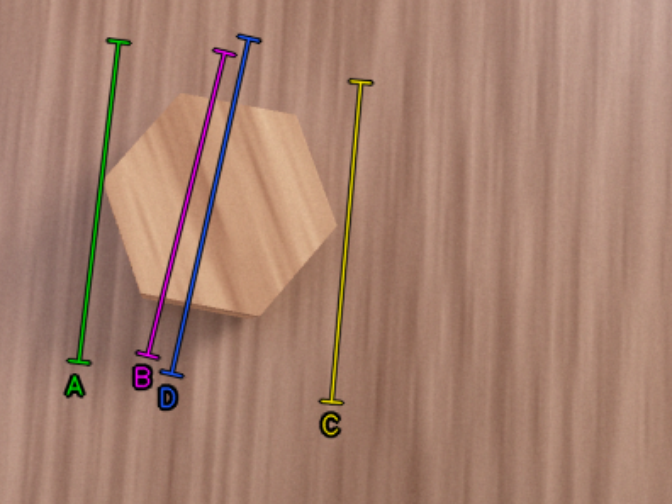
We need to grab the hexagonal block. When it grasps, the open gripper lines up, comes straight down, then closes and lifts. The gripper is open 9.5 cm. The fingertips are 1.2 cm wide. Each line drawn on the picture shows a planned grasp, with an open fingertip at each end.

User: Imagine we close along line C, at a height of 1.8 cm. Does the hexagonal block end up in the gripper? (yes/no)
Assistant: no
